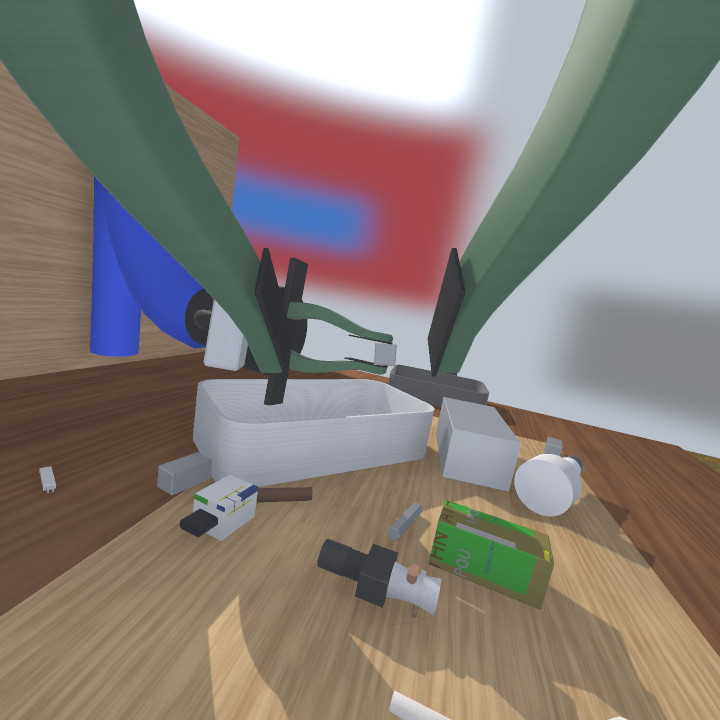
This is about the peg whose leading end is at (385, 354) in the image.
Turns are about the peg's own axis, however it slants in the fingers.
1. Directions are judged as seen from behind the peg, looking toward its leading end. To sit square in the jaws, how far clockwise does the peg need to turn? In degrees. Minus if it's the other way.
-7
